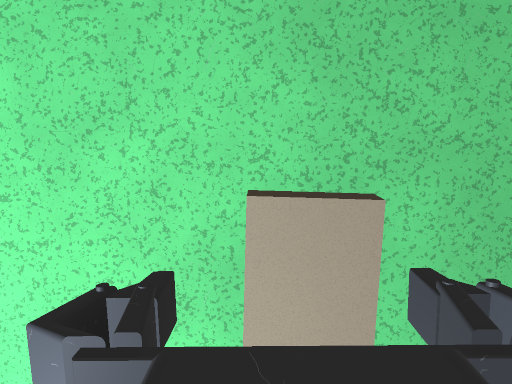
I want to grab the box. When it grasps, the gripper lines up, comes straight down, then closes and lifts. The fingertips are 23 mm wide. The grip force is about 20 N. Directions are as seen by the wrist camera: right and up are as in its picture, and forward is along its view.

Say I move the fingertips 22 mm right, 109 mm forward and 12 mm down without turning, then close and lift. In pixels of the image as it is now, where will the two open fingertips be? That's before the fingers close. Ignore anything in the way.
(240, 271) and (378, 270)

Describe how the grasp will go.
It's held firmly, and lifts cleanly.
